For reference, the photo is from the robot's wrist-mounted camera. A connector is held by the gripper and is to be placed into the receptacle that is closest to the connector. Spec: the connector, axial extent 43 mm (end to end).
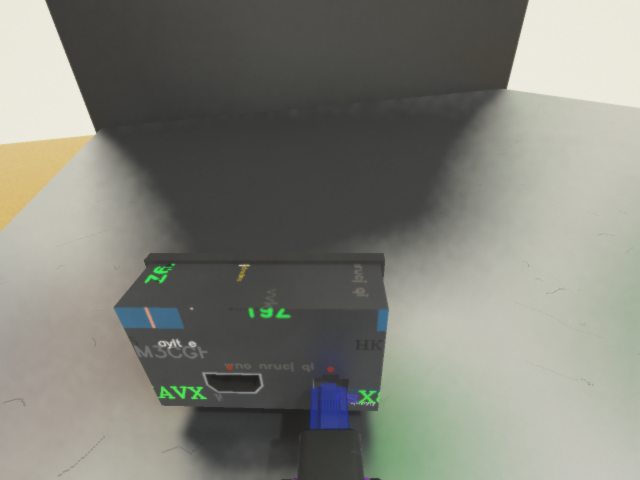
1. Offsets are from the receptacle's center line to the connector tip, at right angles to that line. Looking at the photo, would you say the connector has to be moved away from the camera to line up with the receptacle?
No
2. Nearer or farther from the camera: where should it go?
nearer
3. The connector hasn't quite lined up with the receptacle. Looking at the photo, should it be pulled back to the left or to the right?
It should be pulled back to the right.
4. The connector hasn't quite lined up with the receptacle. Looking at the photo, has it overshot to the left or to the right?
It has overshot to the left.
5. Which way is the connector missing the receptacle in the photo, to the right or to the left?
It's missing it to the left.
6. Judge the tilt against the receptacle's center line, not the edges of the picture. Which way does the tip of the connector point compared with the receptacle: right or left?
Left
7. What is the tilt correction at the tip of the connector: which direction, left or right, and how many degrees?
Right, 2°
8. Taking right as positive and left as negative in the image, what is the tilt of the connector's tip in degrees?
-2°
